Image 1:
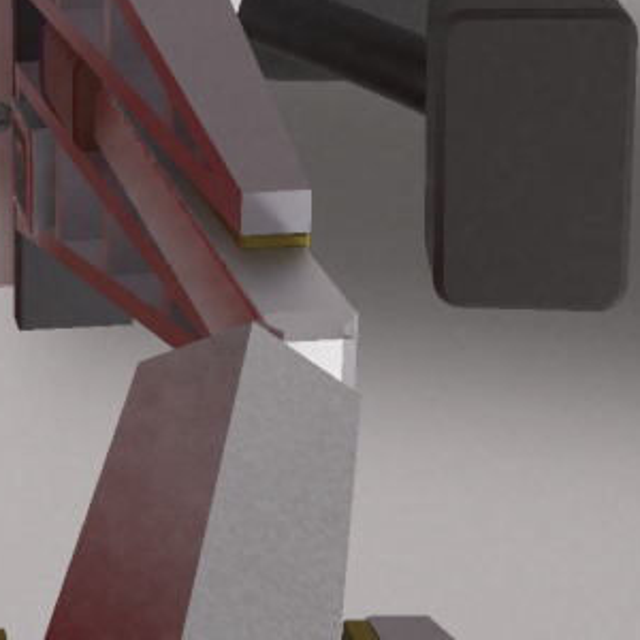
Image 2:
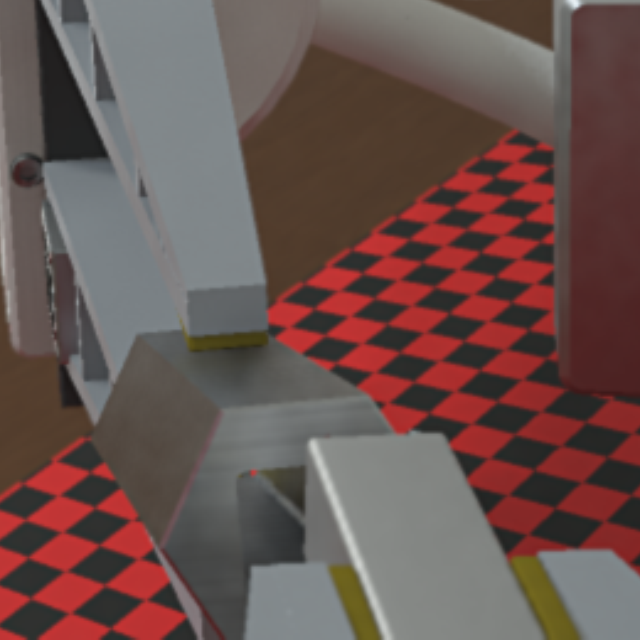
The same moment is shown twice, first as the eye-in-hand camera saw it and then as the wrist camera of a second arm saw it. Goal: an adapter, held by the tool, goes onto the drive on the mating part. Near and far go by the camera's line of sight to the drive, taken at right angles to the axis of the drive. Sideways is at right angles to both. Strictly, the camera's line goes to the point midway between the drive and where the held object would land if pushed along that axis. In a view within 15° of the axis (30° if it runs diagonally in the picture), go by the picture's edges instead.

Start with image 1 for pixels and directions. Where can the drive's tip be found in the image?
[311, 368]
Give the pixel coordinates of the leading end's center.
[243, 433]
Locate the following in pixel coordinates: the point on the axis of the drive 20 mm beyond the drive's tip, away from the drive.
[389, 480]
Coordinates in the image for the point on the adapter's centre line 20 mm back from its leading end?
[218, 556]
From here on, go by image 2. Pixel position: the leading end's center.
[308, 534]
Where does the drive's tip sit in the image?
[368, 481]
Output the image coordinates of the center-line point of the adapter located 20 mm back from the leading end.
[258, 484]
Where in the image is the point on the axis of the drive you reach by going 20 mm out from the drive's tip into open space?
[310, 344]
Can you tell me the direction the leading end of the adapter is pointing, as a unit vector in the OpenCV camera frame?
[0.04, -0.08, -1.00]
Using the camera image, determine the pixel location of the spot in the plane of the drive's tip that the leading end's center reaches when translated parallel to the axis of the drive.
[325, 582]
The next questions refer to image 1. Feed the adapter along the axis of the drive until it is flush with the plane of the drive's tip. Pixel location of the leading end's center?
[225, 401]
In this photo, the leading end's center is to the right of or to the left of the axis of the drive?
Left
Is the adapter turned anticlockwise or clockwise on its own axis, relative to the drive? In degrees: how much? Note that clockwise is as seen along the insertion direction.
2° clockwise
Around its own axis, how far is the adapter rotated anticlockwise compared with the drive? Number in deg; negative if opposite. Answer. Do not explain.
-2
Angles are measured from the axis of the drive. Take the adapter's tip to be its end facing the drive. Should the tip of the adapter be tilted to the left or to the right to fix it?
The tip should be tilted to the left.
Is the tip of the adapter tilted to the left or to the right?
The tip is tilted to the right.
